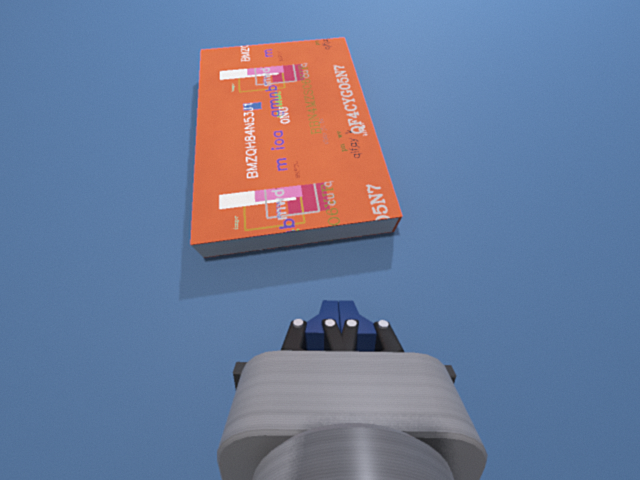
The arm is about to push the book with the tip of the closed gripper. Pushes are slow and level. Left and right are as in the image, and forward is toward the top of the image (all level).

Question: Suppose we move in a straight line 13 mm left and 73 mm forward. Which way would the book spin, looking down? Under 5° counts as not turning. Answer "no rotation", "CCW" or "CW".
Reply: no rotation

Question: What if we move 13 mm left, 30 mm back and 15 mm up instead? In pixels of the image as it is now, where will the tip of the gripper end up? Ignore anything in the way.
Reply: (313, 371)

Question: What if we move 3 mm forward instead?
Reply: (337, 305)

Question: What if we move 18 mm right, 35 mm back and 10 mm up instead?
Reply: (378, 381)
